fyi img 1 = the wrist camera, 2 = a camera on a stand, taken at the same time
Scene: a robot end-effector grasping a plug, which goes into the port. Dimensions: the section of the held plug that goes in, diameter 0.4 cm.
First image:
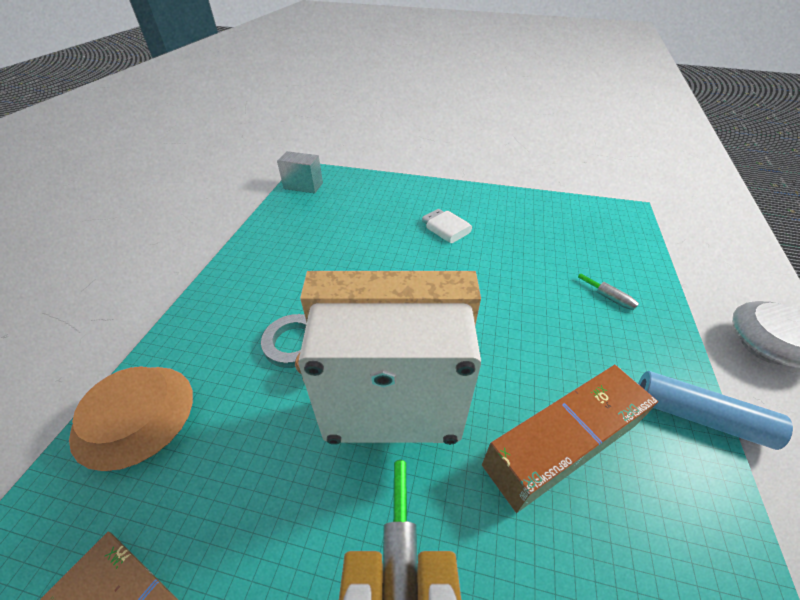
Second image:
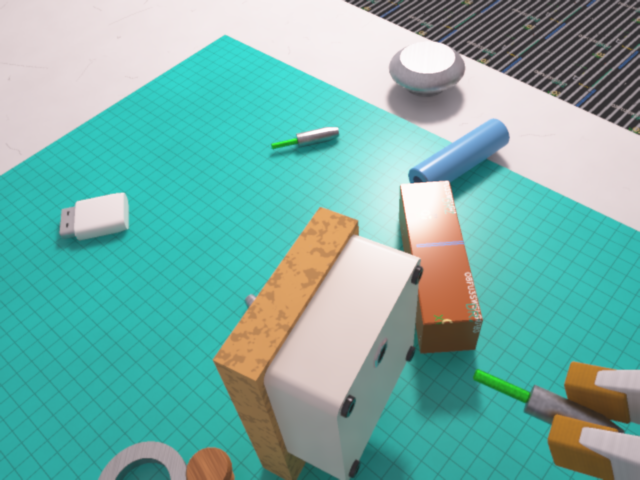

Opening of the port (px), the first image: (383, 380)
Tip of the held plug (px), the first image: (400, 461)
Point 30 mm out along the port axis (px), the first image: (380, 461)
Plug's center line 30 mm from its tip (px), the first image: (400, 576)
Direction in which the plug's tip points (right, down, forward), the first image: [0.00, -0.76, 0.65]
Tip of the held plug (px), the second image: (474, 373)
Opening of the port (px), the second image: (382, 353)
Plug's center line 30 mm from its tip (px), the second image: (567, 415)
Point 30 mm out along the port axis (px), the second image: (468, 390)
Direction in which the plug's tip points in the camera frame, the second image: [-0.88, -0.36, 0.31]
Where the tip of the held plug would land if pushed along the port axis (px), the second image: (390, 338)
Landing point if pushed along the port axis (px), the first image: (400, 380)
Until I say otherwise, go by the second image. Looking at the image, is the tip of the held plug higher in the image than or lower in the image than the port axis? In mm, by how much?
Higher, 5.7 mm
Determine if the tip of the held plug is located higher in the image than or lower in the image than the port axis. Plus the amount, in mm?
Higher, 5.7 mm
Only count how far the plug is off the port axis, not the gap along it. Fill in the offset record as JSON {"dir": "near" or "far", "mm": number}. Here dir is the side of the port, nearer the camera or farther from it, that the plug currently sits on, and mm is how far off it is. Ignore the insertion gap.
{"dir": "far", "mm": 2.8}
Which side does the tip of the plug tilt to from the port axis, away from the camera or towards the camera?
Towards
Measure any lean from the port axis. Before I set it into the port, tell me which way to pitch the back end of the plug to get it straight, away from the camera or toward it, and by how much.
Toward the camera by 3°
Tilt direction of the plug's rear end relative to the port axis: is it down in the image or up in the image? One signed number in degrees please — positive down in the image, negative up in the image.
1
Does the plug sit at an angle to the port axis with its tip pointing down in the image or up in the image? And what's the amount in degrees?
Up, 1°
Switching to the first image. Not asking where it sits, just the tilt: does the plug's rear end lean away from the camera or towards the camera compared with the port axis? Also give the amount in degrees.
Away, 3°
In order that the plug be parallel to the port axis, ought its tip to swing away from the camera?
Yes
